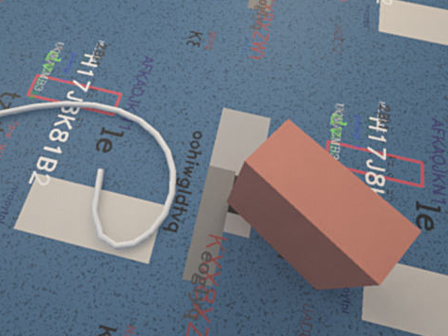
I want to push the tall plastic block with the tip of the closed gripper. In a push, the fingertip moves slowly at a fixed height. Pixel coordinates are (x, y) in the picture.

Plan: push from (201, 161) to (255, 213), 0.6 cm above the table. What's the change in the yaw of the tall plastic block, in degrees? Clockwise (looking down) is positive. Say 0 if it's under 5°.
-19
